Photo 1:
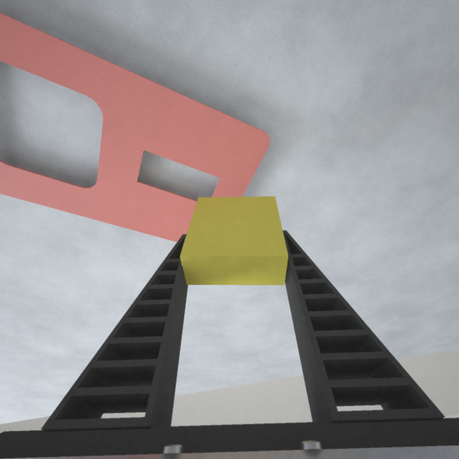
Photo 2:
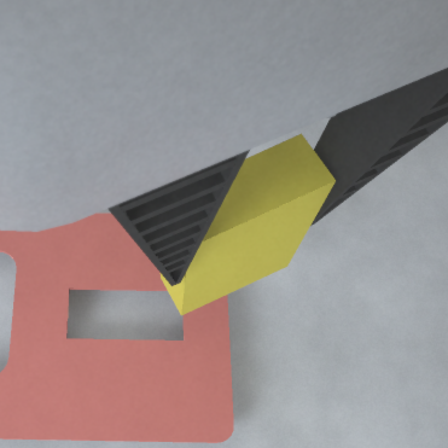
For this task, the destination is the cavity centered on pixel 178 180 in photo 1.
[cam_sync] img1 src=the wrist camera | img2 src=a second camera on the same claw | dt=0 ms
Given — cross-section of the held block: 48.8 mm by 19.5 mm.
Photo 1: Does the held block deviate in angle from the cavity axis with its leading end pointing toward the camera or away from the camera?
away

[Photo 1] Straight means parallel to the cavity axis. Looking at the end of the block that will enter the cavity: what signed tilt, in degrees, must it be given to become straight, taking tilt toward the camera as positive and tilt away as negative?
2°

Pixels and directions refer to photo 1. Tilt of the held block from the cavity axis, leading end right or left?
right

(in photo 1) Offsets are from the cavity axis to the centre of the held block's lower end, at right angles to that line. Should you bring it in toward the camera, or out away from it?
In toward the camera

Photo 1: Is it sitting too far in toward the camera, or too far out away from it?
Too far out away from it

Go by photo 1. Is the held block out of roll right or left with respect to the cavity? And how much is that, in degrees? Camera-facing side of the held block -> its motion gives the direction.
left, 26 degrees

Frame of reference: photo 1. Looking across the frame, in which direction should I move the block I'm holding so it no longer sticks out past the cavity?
To the left.

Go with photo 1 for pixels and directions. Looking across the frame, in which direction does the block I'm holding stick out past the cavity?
To the right.

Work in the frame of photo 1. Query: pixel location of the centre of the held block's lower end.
(236, 209)

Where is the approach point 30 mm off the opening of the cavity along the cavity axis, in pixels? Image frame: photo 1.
(172, 202)

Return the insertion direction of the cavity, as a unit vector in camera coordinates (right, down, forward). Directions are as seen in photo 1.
[-0.04, -0.62, 0.78]

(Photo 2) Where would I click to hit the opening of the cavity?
(125, 313)

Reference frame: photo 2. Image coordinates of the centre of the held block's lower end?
(223, 271)

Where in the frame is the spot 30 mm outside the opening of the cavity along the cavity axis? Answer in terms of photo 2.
(126, 287)

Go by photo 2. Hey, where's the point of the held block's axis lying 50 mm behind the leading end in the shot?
(244, 197)

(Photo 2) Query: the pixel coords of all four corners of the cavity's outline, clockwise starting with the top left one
(69, 288), (182, 290), (183, 340), (66, 338)

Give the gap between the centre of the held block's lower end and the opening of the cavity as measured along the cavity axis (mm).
27.7 mm

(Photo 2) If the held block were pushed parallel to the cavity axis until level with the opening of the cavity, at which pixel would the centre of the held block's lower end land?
(210, 298)

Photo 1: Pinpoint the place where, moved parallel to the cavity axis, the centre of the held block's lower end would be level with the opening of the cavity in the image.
(234, 188)

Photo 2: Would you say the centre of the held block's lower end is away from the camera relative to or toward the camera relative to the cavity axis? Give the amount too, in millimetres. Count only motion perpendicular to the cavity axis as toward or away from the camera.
away, 18.7 mm

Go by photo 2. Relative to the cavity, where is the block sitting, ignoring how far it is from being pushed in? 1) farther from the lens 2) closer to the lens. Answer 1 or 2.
1
